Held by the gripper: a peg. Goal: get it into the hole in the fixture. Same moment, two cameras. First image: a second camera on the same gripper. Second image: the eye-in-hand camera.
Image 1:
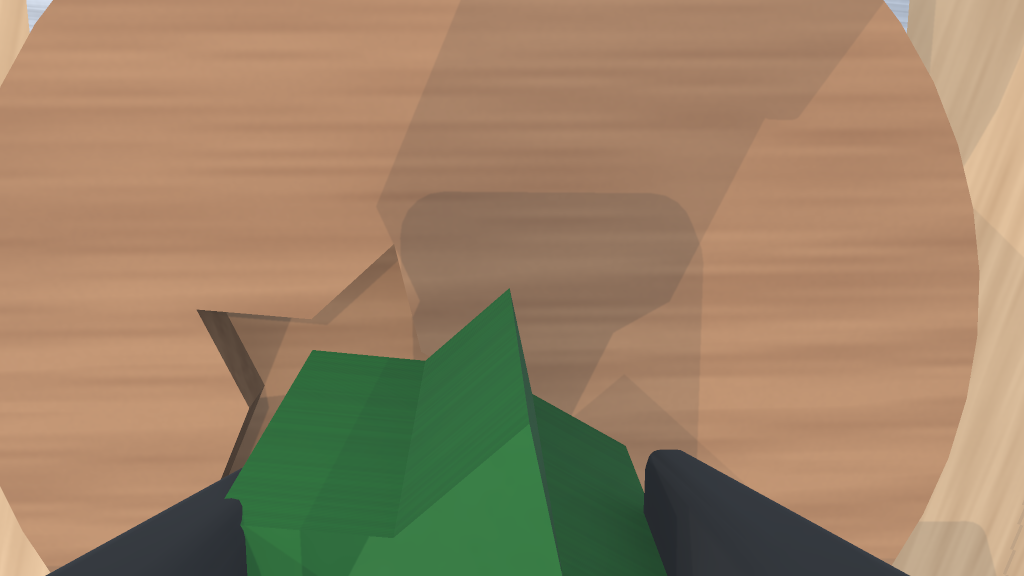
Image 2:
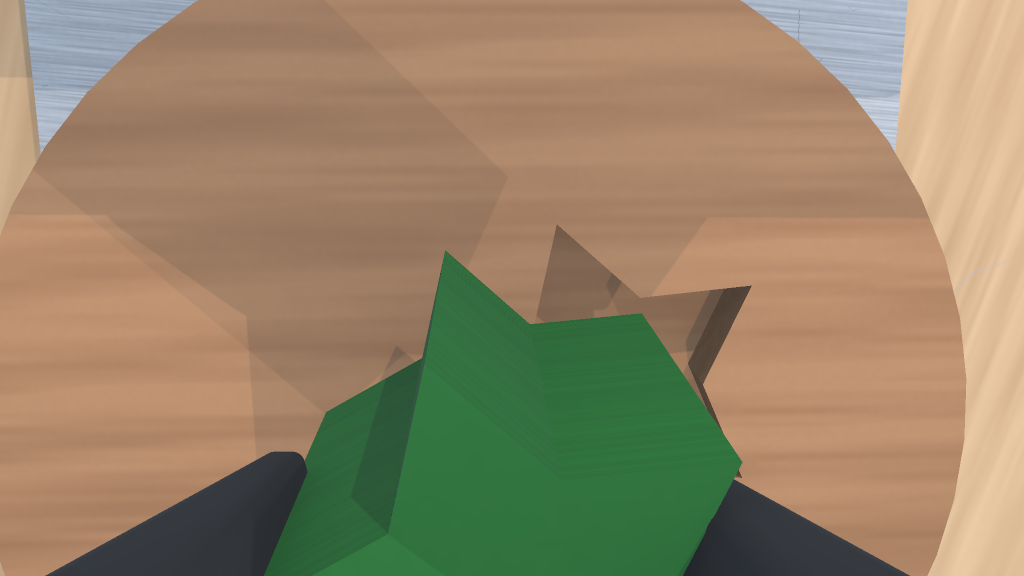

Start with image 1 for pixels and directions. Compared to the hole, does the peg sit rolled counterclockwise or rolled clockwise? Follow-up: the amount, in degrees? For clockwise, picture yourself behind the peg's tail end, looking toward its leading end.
1° clockwise
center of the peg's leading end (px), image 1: (455, 446)
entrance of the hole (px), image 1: (345, 406)
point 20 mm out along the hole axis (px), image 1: (315, 483)
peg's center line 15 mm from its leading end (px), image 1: (451, 514)
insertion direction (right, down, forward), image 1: [-0.04, -0.22, 0.98]
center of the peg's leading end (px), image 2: (499, 411)
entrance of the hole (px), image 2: (608, 385)
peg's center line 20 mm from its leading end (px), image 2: (505, 498)
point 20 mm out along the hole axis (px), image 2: (638, 457)
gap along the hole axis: 9.9 mm
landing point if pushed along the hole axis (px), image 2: (497, 380)
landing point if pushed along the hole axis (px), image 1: (457, 412)
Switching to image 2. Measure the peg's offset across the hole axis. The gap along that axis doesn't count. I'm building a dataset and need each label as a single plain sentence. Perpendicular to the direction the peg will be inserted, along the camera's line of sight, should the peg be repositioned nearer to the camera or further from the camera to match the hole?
It should be repositioned further from the camera.
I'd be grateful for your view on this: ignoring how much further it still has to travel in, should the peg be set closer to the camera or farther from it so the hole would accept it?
farther
